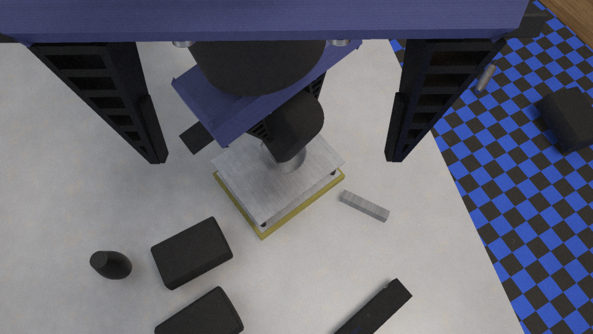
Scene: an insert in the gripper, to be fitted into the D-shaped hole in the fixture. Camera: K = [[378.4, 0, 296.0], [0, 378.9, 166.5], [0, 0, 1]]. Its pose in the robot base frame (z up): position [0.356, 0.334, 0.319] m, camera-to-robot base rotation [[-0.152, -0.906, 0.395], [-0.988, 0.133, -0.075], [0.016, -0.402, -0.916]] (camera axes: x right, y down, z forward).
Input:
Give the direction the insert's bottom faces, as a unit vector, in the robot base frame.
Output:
[0.15, 0.29, -0.95]

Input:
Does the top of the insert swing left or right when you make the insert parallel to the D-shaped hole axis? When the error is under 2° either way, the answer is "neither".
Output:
left

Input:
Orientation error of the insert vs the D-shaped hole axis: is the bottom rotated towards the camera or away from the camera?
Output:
away

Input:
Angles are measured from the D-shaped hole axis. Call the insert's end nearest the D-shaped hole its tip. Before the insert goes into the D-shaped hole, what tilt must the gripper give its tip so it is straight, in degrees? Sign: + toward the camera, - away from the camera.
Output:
+8°

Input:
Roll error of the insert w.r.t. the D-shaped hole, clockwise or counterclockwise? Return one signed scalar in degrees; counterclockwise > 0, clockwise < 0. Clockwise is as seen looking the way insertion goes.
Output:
0

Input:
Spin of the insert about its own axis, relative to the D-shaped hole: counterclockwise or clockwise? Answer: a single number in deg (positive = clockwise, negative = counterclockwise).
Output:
0

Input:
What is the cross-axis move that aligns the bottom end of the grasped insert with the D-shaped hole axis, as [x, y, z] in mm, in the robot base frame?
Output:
[-1.1, -4.4, 0.0]
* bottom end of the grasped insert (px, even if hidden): (276, 140)
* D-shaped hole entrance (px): (282, 151)
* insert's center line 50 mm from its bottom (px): (297, 114)
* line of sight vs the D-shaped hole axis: 26°
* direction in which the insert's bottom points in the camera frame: [-0.32, 0.28, 0.90]
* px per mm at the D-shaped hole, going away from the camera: 1.1
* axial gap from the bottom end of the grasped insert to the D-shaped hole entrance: 19.2 mm
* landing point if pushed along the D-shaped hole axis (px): (277, 151)
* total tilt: 19°
